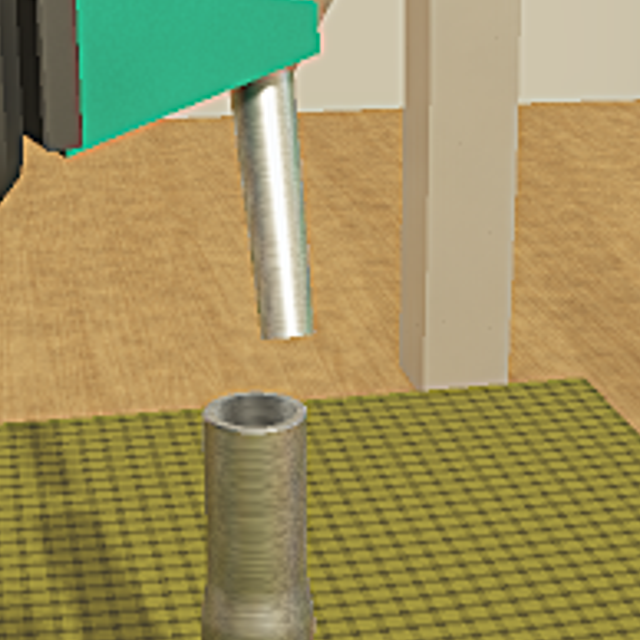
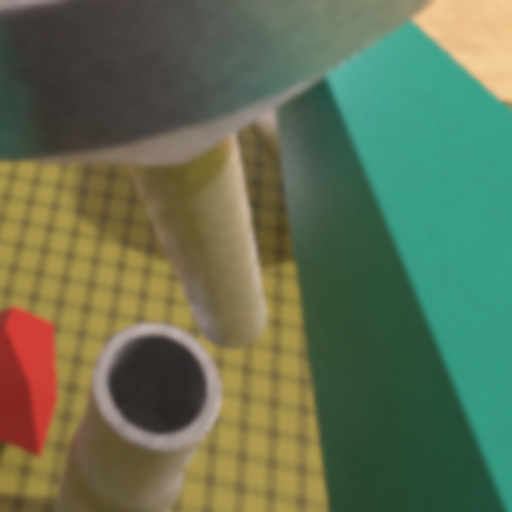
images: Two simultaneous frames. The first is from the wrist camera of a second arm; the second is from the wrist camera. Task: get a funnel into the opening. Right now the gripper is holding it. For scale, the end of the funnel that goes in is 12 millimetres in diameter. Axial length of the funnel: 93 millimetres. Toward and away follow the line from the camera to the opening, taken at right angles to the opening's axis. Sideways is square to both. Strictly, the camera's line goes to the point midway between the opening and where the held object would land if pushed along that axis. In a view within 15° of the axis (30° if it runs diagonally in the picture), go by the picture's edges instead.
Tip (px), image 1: x=288, y=336
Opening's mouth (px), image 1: x=255, y=410
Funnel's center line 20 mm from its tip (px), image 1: x=276, y=225
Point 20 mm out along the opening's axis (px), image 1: x=253, y=309
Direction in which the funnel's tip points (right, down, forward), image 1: [0.10, 0.99, 0.02]
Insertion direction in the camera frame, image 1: [0.01, 0.94, 0.34]
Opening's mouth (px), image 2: x=157, y=382
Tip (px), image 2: x=231, y=316
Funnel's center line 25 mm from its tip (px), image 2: x=203, y=226
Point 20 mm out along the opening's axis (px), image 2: x=178, y=329
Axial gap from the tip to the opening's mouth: 17.1 mm
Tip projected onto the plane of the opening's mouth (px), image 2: x=208, y=361
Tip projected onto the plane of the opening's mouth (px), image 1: x=288, y=423
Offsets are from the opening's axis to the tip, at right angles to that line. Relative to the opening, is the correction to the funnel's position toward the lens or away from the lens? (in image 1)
Away from the lens
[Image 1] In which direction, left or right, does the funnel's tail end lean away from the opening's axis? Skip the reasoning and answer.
Left
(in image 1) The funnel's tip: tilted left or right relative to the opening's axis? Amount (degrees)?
5° right
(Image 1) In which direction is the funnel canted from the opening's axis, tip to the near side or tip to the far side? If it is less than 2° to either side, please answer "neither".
Near side
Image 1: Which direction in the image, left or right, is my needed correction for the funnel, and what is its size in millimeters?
Left, 6.1 mm
